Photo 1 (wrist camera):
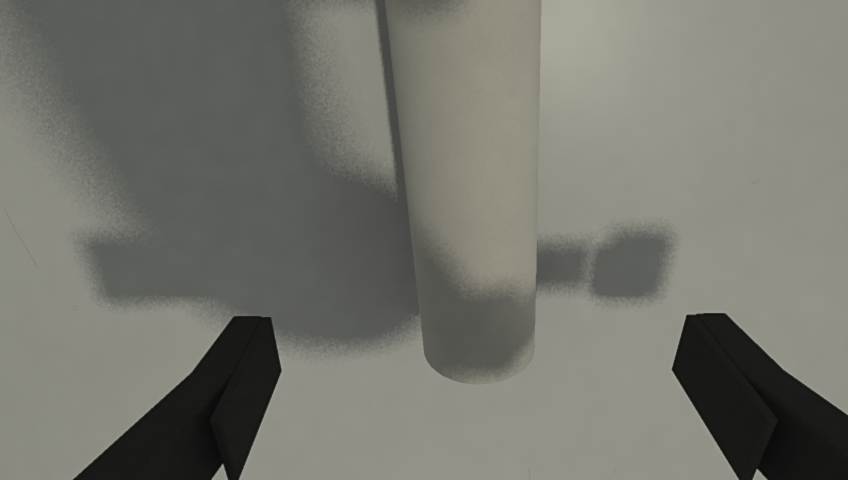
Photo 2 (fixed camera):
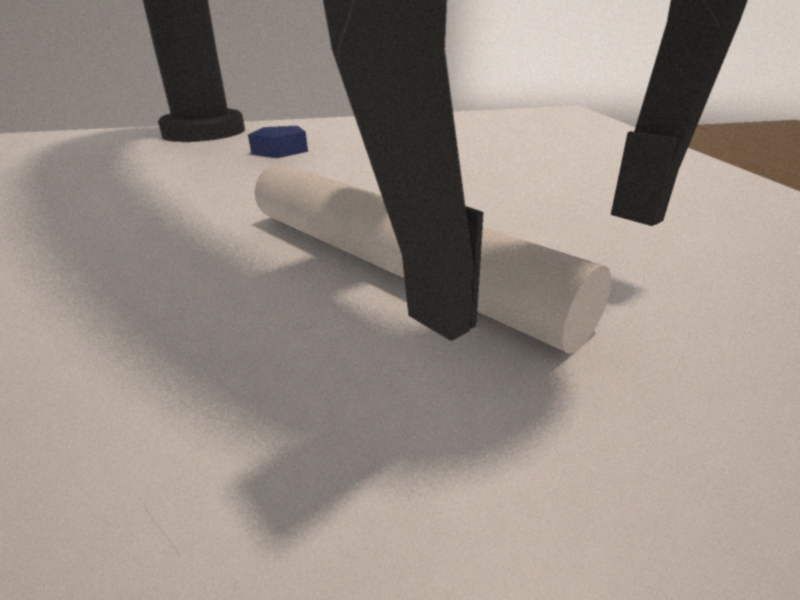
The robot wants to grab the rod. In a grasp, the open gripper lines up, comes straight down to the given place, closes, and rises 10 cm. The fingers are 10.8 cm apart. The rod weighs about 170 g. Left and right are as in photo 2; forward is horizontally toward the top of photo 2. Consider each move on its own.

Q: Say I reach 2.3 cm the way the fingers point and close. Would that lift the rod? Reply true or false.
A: true

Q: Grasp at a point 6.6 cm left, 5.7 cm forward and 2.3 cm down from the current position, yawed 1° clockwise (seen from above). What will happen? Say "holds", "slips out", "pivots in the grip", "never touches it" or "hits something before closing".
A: holds

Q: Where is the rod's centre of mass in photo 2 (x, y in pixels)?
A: (392, 234)

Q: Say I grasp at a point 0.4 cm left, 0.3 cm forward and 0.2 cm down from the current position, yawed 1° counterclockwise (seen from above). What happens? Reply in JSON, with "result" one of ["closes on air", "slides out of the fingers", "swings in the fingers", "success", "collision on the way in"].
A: {"result": "slides out of the fingers"}

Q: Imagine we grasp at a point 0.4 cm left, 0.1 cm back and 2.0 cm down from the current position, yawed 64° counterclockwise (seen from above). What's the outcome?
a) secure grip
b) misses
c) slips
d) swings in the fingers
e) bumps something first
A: e

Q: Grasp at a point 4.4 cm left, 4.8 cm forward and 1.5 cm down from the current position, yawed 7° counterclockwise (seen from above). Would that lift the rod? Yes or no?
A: Yes

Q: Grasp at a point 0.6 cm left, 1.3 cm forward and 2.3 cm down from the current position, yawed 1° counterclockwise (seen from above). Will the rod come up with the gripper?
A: Yes

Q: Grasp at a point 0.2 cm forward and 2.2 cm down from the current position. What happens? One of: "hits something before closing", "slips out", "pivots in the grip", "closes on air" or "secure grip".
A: secure grip

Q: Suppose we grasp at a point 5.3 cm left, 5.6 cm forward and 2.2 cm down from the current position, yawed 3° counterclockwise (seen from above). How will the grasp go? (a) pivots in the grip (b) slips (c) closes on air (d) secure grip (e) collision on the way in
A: d
